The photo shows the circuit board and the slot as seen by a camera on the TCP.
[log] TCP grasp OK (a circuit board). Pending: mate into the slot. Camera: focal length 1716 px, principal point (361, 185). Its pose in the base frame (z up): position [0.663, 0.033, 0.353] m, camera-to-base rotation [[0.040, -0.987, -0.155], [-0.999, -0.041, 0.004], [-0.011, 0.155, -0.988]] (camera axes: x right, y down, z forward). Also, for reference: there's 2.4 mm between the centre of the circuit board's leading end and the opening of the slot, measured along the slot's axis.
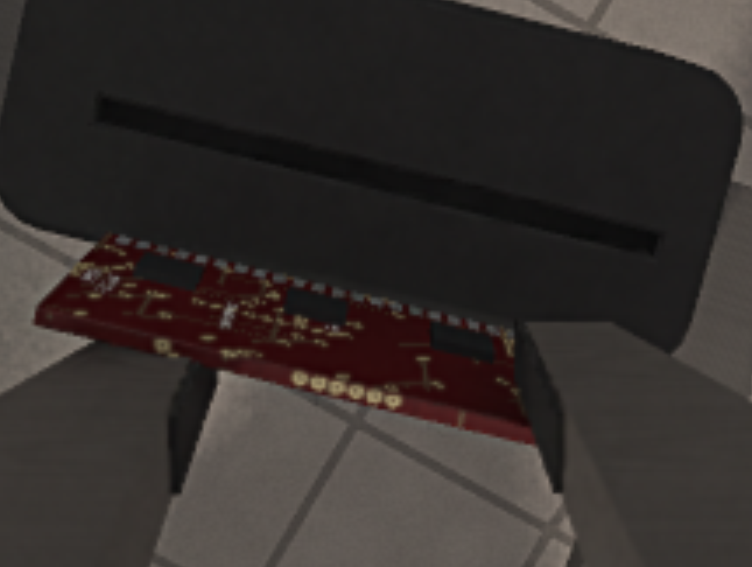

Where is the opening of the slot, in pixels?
(379, 178)
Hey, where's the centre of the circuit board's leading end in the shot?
(383, 307)
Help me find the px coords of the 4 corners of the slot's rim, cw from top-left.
(101, 97), (660, 234), (654, 258), (95, 121)
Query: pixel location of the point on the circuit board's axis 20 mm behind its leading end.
(385, 352)
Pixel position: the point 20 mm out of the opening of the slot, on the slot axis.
(380, 207)
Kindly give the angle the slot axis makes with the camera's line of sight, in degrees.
7
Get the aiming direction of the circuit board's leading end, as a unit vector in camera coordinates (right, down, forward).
[0.01, -0.13, 0.99]
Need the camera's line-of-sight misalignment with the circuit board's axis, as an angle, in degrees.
12
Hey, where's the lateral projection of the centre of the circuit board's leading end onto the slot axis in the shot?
(379, 181)
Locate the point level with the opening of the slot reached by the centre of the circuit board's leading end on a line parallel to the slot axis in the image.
(383, 302)
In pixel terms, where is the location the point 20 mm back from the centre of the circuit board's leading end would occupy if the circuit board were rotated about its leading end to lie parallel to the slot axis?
(385, 352)
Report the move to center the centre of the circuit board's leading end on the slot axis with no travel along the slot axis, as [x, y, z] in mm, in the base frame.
[12.8, 0.9, -0.3]
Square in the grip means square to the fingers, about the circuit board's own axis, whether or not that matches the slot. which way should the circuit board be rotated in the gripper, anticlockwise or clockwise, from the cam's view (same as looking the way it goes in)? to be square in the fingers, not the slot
anticlockwise
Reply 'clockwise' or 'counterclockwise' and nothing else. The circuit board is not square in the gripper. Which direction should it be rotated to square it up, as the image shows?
counterclockwise
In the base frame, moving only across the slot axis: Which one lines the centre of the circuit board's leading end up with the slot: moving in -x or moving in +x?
+x
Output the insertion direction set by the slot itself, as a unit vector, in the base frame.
[-0.02, 0.01, -1.00]
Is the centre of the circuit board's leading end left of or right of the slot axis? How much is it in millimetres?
0.4 mm right
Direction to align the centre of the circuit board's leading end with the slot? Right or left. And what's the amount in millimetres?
0.4 mm left
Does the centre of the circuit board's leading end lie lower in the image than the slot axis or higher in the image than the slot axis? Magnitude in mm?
12.8 mm lower
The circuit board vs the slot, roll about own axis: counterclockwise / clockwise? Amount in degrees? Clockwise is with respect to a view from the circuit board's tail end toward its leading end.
0 degrees
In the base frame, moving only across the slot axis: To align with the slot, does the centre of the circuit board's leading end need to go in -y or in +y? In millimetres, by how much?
0.9 mm +y
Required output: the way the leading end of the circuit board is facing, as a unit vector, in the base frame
[-0.02, 0.00, -1.00]
